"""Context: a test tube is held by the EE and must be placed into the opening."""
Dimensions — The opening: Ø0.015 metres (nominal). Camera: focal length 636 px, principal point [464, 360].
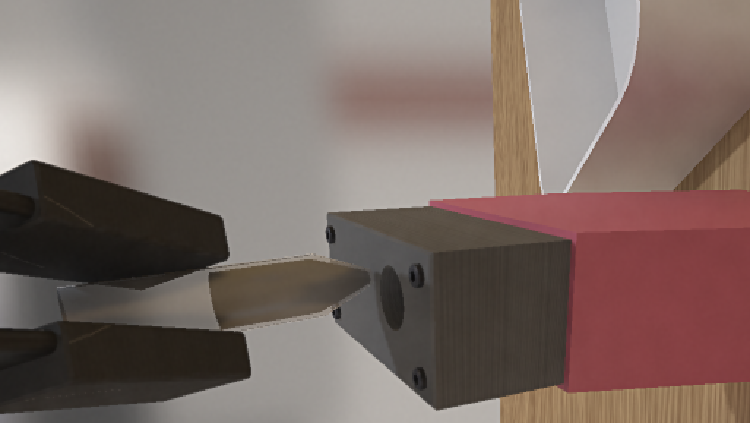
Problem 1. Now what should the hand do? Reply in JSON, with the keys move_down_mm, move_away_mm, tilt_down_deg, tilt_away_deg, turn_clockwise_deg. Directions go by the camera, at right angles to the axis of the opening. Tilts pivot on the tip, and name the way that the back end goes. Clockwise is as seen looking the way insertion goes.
{"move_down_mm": 5.5, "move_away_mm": -9.0, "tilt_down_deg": -3, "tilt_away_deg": 3, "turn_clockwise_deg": 0}
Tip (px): [370, 276]
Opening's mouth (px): [391, 298]
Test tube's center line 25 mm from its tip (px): [265, 293]
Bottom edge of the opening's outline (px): [395, 330]
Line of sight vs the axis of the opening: 70°
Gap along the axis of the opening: 1.3 mm
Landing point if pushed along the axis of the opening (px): [375, 276]
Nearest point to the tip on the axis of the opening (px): [386, 298]
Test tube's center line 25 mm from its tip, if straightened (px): [263, 288]
